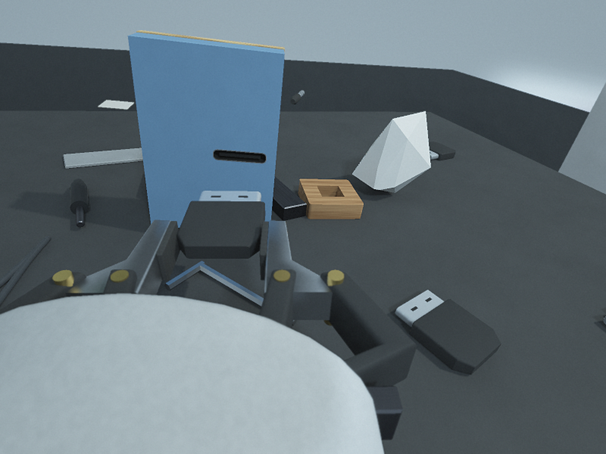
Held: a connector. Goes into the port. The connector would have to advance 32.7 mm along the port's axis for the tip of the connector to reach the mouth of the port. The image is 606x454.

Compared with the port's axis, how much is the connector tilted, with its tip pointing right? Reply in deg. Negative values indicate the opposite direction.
1
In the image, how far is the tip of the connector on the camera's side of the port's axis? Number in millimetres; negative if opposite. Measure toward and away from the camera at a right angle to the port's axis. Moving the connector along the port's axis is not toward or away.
-4.4
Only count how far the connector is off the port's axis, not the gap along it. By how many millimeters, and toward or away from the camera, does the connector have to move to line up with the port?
4.4 mm toward the camera.
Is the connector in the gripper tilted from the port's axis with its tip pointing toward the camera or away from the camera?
Toward
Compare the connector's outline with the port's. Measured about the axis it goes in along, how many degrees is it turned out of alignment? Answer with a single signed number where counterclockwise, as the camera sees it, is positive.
+5 degrees
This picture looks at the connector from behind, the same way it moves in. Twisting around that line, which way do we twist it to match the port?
Clockwise.
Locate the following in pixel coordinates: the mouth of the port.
(239, 156)
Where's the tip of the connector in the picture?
(231, 195)
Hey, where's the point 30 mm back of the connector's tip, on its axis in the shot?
(221, 237)
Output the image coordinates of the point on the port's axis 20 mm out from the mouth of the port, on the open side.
(236, 173)
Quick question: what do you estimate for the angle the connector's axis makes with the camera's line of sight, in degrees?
31°
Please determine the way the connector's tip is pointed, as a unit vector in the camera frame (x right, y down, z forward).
[-0.04, -0.57, 0.82]
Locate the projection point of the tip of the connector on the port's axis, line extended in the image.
(234, 186)
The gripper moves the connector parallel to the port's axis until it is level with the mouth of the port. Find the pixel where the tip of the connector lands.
(237, 164)
